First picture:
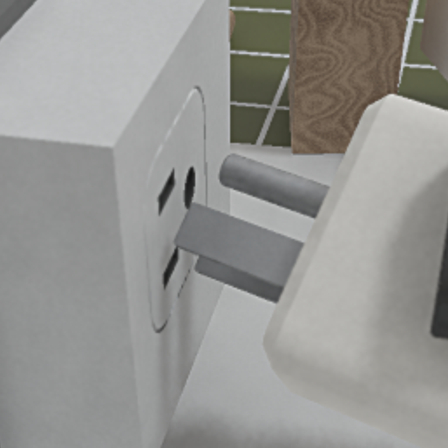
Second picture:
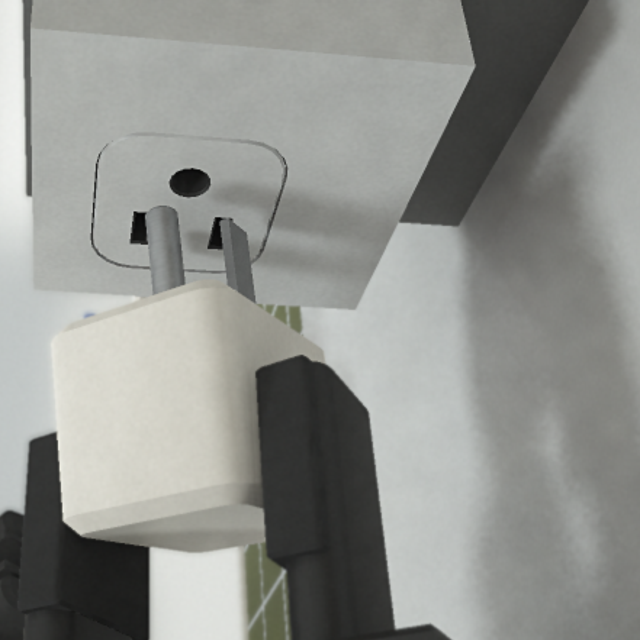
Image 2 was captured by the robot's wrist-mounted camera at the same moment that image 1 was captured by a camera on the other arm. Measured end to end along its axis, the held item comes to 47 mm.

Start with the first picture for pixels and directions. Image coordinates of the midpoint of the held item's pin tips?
(207, 205)

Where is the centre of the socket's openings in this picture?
(178, 209)

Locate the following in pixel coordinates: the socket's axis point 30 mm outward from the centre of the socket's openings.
(392, 236)

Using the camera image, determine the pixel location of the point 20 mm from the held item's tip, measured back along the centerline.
(339, 253)

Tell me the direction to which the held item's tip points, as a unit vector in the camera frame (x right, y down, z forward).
[-0.87, -0.38, 0.30]

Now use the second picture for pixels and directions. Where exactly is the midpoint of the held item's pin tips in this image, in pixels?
(180, 226)

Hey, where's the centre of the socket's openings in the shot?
(184, 209)

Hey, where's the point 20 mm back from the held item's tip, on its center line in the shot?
(194, 349)

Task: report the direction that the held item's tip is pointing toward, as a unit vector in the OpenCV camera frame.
[-0.09, -0.96, 0.26]

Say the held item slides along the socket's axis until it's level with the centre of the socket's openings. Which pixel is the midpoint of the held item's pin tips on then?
(180, 205)

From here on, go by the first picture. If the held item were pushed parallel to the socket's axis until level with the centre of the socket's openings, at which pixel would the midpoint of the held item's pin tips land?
(180, 202)

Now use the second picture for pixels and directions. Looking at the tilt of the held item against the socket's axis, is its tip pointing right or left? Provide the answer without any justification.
Left

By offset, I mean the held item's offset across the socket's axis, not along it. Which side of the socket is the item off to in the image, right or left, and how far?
Left, 0.7 mm

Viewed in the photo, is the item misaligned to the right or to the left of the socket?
Left

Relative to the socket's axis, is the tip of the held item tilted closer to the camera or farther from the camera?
Closer

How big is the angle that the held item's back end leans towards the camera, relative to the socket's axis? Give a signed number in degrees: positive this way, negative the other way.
-13

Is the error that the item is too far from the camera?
No

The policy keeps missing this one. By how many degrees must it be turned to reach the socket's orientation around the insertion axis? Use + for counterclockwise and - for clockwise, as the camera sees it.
-38°

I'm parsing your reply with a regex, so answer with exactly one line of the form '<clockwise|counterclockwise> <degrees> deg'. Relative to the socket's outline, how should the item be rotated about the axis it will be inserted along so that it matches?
clockwise 38 deg

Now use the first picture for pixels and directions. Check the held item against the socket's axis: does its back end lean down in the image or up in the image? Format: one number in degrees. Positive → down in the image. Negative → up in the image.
13
